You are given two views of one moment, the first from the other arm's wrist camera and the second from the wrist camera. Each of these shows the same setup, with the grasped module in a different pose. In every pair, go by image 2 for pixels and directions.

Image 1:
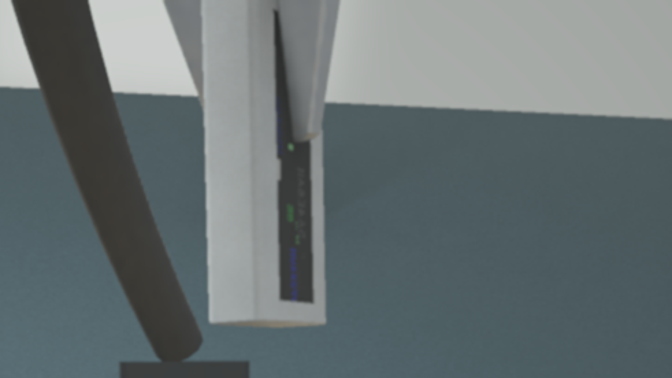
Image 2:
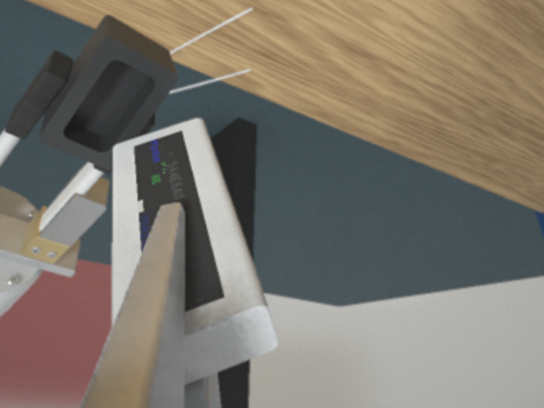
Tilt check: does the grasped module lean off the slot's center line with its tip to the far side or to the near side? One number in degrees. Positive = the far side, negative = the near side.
1
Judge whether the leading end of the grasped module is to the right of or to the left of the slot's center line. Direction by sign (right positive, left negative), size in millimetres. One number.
17
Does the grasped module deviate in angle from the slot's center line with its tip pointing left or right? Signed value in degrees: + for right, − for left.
1
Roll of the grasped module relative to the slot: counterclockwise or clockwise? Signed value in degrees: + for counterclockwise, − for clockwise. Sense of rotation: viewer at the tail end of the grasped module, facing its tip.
-39
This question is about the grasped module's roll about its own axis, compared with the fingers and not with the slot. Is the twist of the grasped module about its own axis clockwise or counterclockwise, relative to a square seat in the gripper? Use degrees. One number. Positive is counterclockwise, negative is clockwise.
0
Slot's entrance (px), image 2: [109, 108]

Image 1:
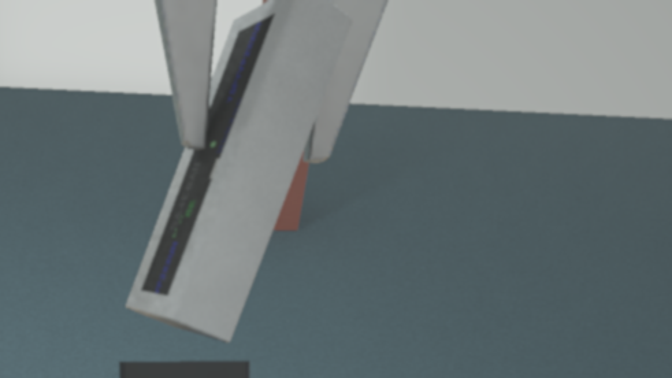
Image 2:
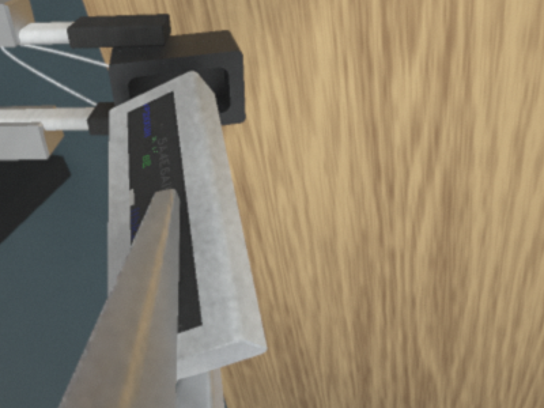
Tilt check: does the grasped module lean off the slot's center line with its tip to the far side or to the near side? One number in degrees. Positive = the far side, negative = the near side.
-21
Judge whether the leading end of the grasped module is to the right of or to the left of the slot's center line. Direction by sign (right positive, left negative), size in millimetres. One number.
-7
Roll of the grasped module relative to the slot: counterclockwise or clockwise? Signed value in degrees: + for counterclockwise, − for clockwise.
27
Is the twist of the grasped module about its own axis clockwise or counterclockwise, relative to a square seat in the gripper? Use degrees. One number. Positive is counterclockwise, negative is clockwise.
15
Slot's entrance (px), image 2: [180, 95]

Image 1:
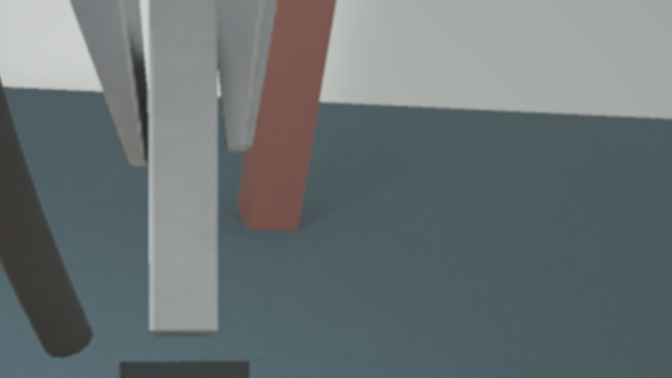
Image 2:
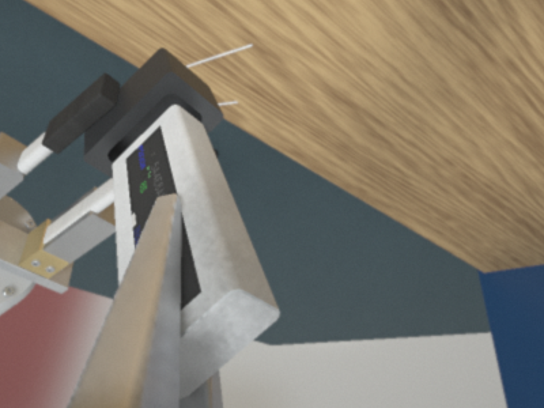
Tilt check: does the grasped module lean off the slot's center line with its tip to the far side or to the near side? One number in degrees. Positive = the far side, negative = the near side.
0
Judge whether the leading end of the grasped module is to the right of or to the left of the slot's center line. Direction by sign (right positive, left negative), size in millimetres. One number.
0
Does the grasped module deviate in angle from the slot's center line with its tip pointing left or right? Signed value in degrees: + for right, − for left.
0
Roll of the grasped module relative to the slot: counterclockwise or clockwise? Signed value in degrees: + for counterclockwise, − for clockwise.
0
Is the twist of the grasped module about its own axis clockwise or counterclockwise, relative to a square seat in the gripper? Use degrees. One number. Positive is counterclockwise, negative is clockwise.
29
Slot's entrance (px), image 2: [155, 137]
